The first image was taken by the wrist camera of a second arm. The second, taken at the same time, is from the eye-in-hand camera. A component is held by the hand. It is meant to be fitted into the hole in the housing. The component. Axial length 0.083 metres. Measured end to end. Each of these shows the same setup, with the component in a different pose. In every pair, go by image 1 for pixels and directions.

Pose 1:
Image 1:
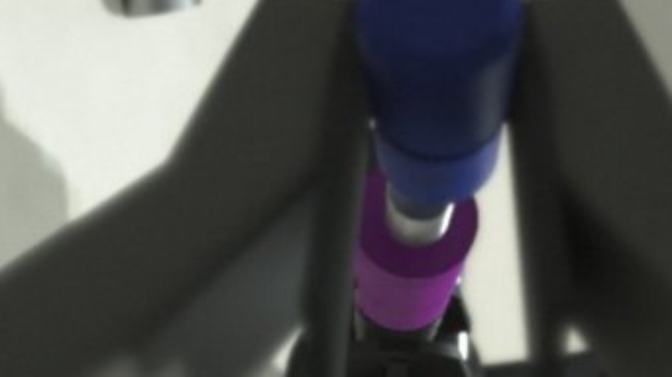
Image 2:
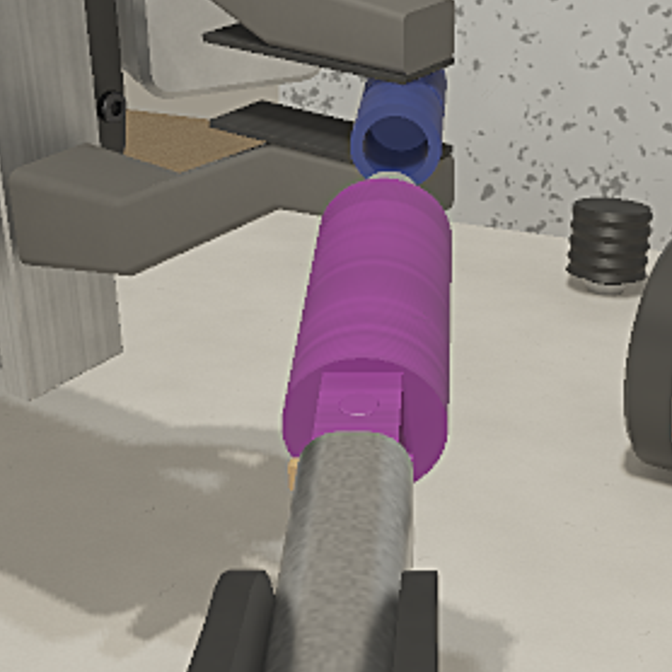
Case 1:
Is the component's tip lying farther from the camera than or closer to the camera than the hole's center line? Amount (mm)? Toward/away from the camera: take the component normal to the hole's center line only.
0.1 mm farther
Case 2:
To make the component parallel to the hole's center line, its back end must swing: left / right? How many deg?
4° right
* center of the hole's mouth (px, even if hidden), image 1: (438, 148)

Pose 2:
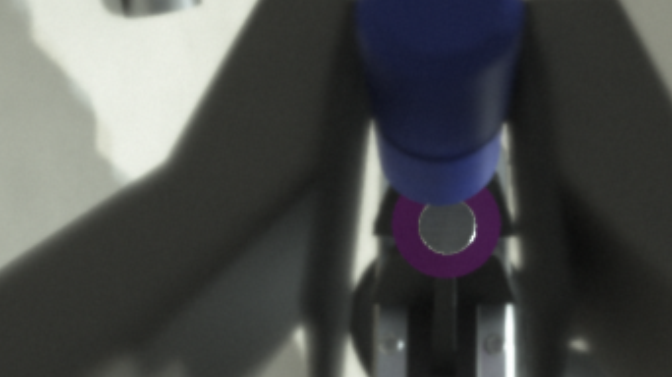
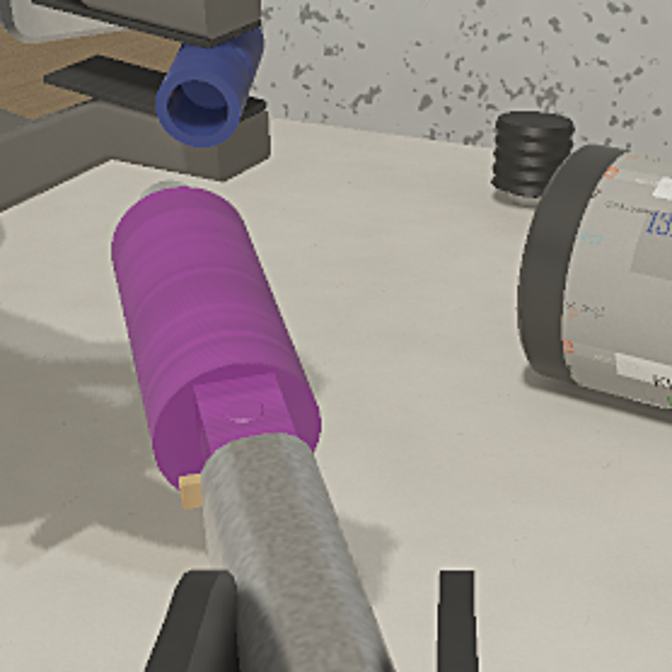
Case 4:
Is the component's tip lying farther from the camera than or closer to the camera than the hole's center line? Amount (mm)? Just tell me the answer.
1.8 mm farther
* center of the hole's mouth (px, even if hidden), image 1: (438, 148)

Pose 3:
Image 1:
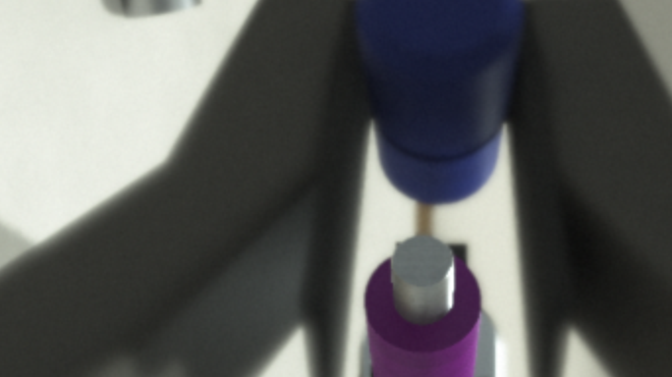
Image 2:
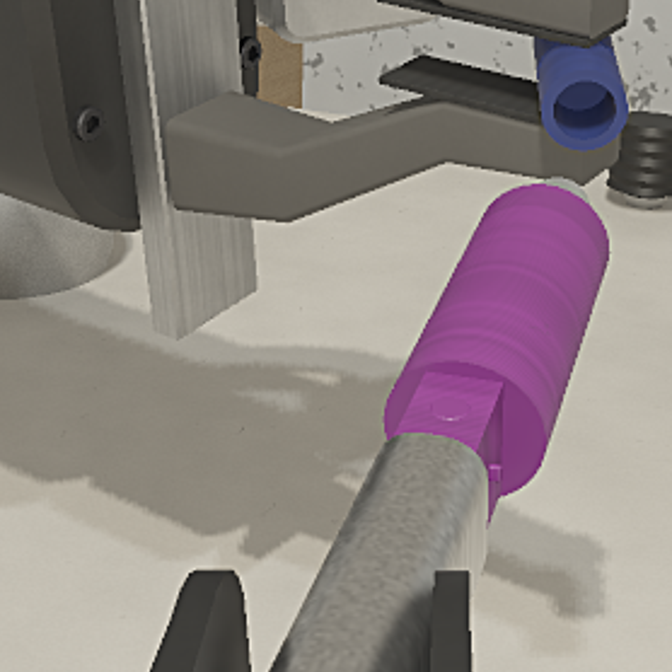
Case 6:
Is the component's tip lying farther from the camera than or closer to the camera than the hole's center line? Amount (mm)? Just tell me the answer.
3.9 mm closer
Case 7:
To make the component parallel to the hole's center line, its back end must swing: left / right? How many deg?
1° right
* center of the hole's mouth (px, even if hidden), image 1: (438, 148)

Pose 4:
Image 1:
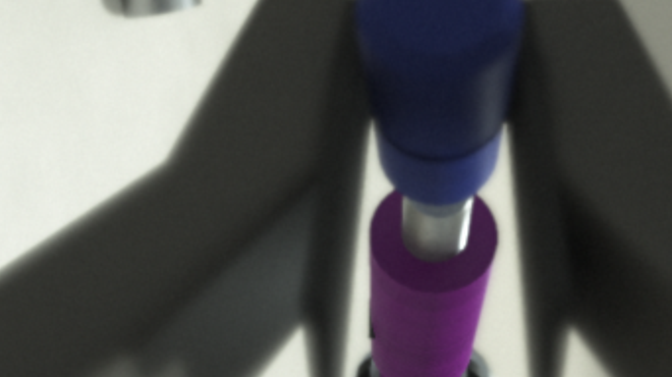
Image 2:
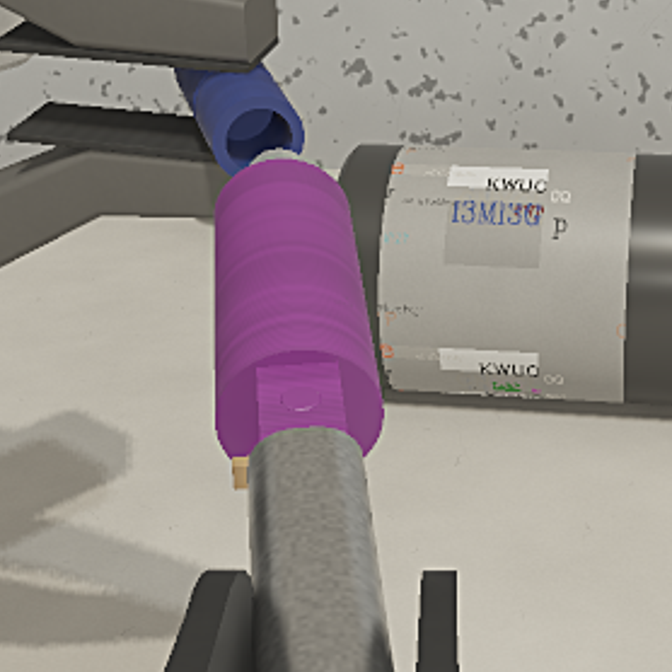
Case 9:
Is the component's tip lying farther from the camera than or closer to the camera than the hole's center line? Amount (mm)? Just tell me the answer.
0.2 mm closer
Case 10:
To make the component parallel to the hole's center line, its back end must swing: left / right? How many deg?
3° right
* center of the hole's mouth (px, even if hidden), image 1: (438, 148)

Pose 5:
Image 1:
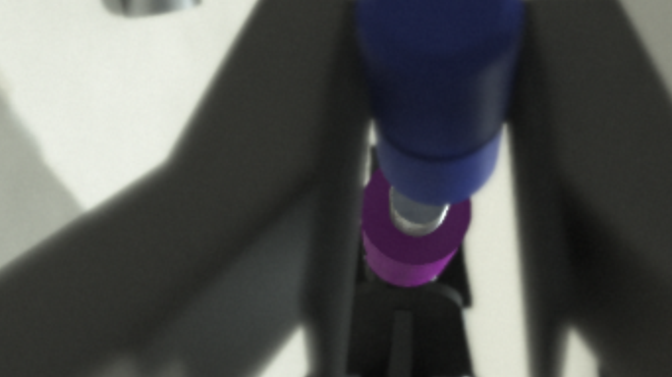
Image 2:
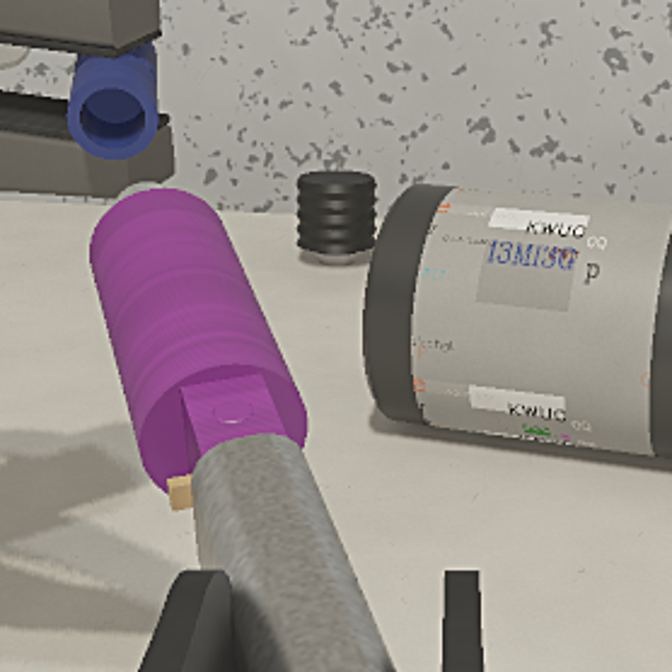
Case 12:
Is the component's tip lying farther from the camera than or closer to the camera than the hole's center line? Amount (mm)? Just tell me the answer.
3.5 mm farther
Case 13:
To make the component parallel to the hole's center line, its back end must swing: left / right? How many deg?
3° right
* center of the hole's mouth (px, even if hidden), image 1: (438, 148)

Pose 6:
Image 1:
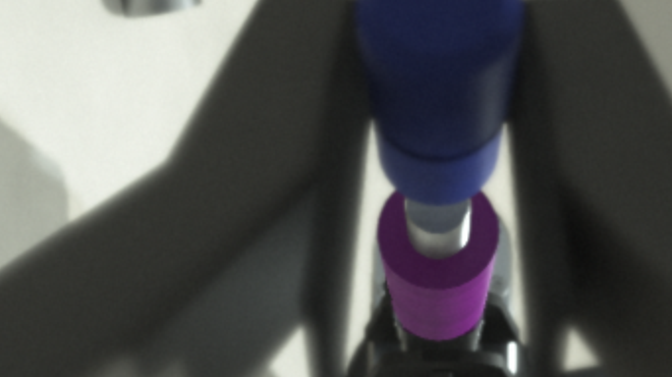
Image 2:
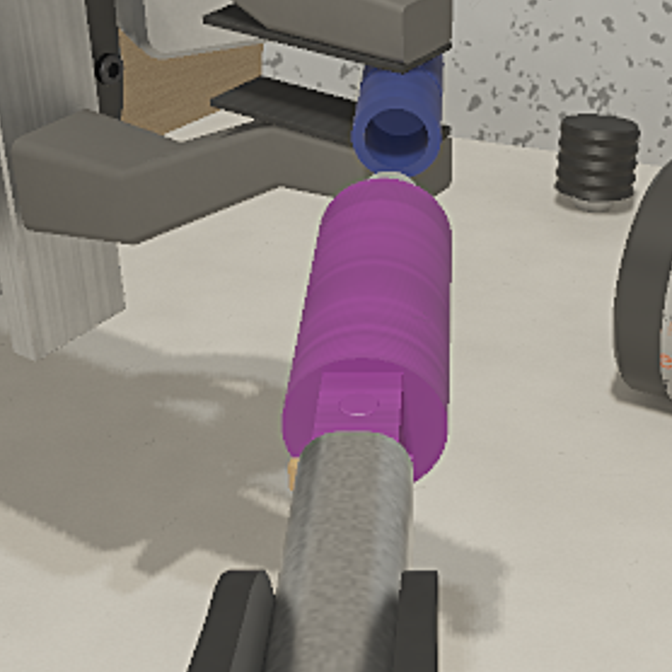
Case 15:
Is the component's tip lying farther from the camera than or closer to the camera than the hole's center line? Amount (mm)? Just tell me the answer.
0.0 mm
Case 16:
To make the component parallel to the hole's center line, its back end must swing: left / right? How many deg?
0°
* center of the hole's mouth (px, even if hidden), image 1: (438, 148)
